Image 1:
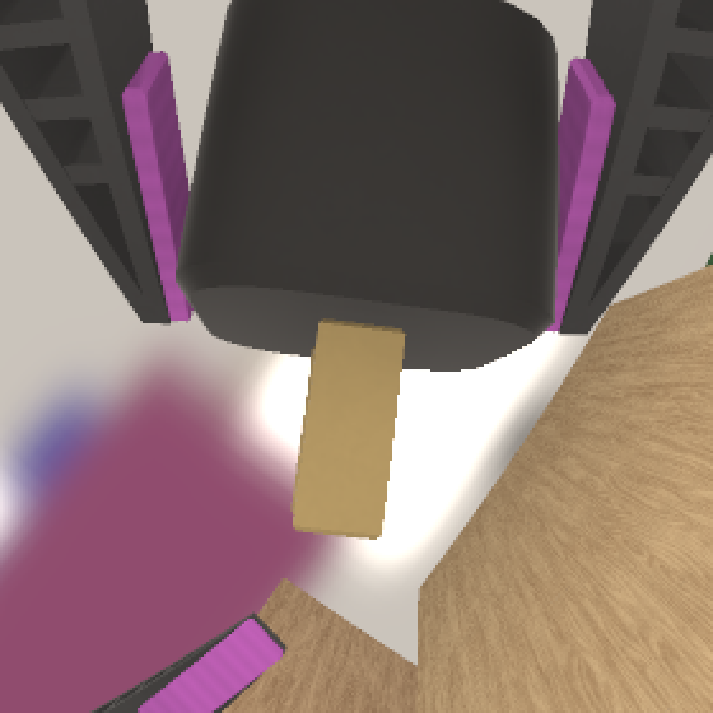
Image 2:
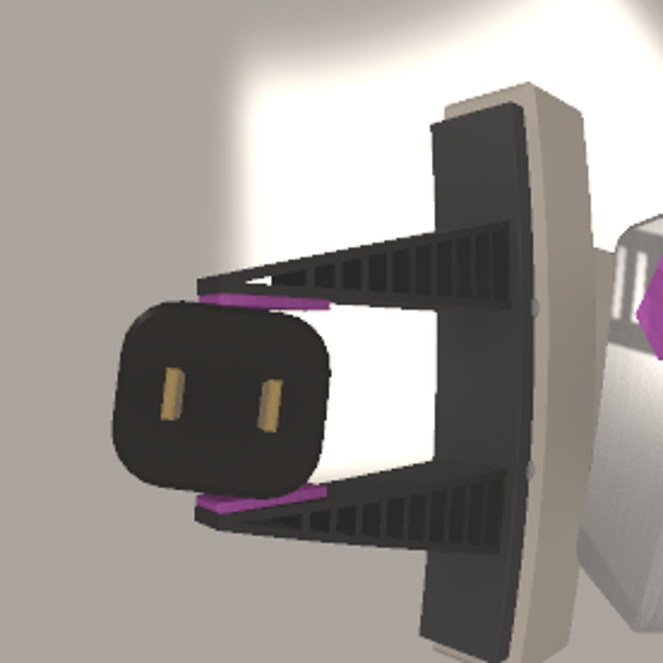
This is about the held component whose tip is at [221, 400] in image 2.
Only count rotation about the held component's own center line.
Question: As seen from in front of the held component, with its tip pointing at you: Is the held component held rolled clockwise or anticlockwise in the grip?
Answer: Clockwise

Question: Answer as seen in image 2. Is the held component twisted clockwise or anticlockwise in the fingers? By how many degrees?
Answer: 6° clockwise

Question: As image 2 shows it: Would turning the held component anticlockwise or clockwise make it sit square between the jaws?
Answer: Anticlockwise
